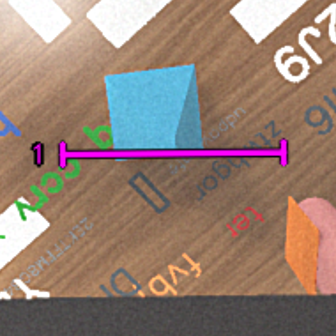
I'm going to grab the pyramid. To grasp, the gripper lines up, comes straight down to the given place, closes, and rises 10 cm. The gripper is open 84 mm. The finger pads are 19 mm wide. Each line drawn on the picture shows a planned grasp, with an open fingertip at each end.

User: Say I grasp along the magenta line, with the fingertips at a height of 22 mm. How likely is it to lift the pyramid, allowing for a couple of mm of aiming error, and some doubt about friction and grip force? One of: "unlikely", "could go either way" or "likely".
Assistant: likely
